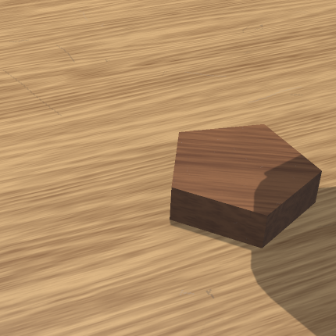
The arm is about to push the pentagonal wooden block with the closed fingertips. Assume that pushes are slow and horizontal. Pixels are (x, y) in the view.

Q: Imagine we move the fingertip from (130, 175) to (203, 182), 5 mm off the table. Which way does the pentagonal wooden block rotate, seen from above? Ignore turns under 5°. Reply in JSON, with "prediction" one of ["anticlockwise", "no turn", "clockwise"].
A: {"prediction": "no turn"}
